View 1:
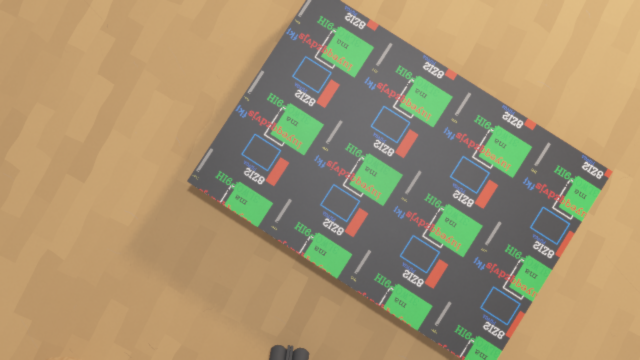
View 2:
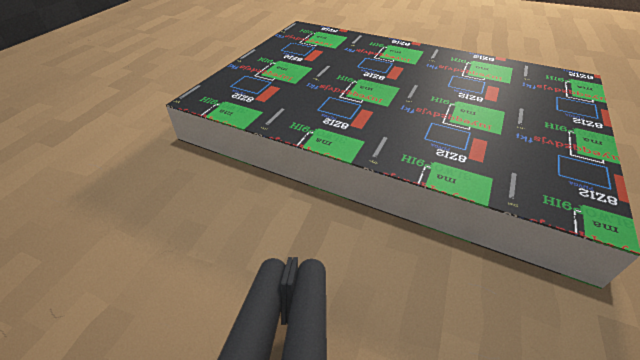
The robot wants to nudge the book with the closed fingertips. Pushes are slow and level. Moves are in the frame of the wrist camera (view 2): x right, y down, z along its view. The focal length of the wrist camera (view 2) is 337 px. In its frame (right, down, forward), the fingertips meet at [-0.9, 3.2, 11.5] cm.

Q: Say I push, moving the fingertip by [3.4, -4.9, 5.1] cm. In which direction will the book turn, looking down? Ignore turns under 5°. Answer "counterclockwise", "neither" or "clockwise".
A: neither

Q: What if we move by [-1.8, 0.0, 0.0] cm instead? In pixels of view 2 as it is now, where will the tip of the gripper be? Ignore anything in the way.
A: [241, 274]

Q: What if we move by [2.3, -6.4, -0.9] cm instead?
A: [364, 77]
